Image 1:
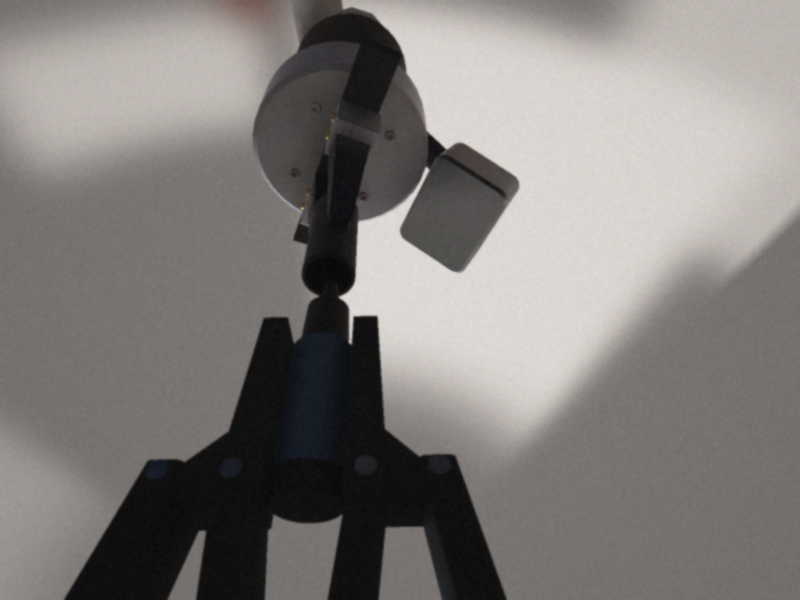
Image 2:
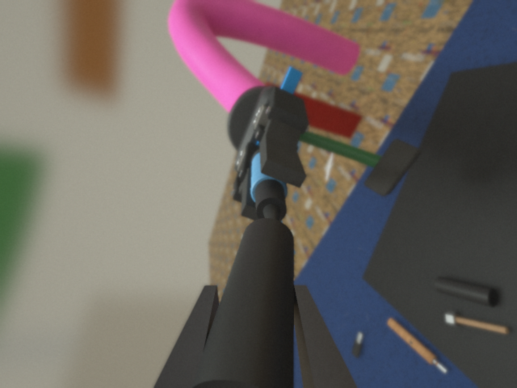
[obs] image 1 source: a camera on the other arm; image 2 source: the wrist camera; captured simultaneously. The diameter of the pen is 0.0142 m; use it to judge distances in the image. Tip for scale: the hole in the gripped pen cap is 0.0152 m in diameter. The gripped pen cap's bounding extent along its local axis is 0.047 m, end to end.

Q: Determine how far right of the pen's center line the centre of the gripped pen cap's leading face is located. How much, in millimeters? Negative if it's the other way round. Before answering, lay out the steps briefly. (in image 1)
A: Leading end at [328, 276], pen at [331, 285]
Gap along the axis ≈ 6.5 mm
Pushed straight on, it lands at [327, 290]
Its miss has a component of 3.8 px left
Scale that way ≈ 3.16 px/mm
Offset = 3.8 / 3.16 = 1.2 mm
=> -1.2
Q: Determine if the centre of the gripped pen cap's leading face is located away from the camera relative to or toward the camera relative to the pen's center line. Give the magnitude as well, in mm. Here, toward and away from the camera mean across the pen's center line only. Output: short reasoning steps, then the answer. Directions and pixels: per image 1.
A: Image 1: leading end at [328, 276], pen at [331, 285]
Image 2: leading end at [268, 239], pen at [273, 226]
Let g be the gap along the axis, d the offset away from image 1's camera, and s the offset to the right in image 1
s ≈ -1.2 mm
In image 1 it looks 2.9 mm out along the axis: 0.68 g - 0.73 d = 2.9
In image 2 it looks -2.3 mm across the axis (right is positive): -0.94 d + 0.35 s = -2.3
Solving: g = 6.4 mm, d = 2.0 mm
=> Away, 2.0 mm
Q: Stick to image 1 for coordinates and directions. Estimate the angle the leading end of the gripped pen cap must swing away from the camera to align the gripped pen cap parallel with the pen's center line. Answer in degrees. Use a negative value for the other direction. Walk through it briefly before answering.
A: Leading end at [328, 276]
30 mm back along its center line: [333, 233]
If it were straight, that would be at [335, 222]
The difference has a component of 10.0 px away from the camera
At about 2.17 px/mm, that's 10.0 / 2.17 = 4.6 mm
Its rear end leans asin(4.6 / 30) = 9° that way, so its leading end points toward the camera
=> 9
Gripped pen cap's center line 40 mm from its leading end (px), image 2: [247, 363]
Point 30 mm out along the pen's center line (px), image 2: [281, 295]
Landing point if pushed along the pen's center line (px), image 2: [267, 228]
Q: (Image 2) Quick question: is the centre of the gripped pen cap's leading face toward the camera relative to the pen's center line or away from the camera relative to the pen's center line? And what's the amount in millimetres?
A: Away, 0.5 mm
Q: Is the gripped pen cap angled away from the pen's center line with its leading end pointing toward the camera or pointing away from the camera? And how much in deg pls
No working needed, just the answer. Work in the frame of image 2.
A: Away, 3 deg
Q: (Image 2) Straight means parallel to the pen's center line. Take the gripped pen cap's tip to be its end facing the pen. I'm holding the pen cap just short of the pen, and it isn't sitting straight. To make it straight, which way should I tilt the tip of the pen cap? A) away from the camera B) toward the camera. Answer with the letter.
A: B
